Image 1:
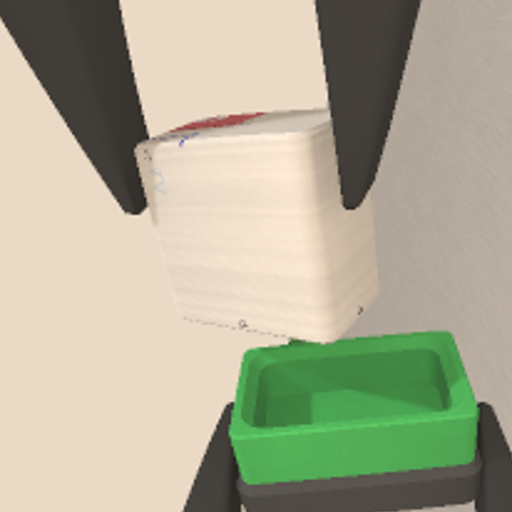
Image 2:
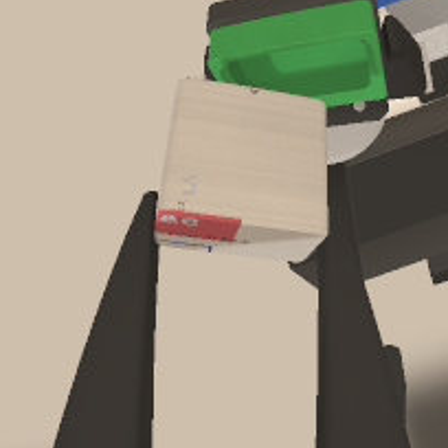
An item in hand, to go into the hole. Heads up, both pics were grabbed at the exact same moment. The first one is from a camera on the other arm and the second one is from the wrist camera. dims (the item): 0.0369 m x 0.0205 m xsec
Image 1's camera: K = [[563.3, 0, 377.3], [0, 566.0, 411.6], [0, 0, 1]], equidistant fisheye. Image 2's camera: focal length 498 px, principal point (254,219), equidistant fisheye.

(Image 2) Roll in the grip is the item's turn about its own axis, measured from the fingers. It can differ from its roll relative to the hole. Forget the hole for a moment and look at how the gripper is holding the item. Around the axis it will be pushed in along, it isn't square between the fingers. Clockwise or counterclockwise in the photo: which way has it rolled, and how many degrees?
clockwise, 11.6 degrees
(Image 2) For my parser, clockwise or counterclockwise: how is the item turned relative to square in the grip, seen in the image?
clockwise
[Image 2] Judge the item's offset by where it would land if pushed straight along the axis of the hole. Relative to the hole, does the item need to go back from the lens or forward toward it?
Back from the lens, 4 mm.
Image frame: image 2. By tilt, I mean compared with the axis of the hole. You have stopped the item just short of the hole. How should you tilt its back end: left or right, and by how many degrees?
Right, 1.8°
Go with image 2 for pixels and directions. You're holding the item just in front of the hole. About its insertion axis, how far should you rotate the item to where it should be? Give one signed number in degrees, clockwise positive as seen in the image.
-29.9°
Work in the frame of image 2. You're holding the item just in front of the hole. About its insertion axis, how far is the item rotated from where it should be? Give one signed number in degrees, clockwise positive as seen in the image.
+29.9°
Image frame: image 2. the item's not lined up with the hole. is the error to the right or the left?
to the left
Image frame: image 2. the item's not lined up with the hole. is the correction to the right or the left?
to the right
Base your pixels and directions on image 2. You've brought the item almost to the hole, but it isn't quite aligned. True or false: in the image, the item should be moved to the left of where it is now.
False
